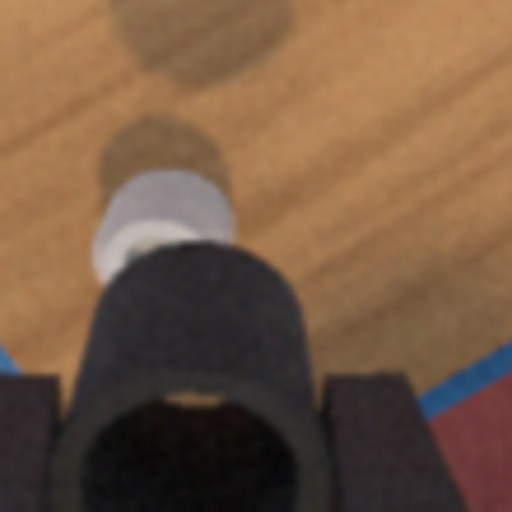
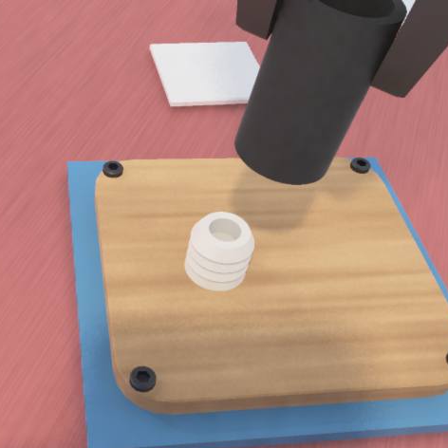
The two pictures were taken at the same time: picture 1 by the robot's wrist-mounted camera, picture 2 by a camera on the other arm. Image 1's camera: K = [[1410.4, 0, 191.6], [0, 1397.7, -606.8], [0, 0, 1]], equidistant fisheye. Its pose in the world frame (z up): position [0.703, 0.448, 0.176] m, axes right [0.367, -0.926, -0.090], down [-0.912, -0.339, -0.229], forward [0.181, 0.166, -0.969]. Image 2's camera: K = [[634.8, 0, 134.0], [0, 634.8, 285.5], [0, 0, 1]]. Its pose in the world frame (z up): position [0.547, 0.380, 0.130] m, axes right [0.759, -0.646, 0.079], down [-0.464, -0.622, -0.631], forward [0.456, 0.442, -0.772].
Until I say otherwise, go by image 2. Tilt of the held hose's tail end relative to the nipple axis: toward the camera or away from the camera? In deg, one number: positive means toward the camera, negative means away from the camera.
-3
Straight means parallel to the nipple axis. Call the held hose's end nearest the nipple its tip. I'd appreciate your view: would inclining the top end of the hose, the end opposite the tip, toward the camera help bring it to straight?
Yes
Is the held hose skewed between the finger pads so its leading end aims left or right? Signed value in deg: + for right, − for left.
+1
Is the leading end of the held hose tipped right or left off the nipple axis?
left
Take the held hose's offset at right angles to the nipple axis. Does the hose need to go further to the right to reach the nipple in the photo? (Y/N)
N
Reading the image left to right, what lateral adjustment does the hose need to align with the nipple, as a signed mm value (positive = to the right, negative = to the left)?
-7.0 mm
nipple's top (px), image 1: (157, 268)
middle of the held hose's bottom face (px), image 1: (198, 332)
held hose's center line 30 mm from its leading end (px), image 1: (191, 465)
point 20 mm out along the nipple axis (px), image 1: (134, 340)
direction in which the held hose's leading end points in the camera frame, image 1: [0.02, 0.30, 0.95]
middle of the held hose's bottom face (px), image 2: (280, 153)
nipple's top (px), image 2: (225, 229)
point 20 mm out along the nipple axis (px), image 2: (242, 163)
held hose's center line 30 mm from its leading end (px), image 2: (340, 14)
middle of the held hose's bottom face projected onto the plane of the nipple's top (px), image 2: (255, 233)
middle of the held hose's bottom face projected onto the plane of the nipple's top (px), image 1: (217, 247)
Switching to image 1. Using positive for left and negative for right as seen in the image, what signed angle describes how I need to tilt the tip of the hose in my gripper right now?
-3°
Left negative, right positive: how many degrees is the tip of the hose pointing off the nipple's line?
-3°
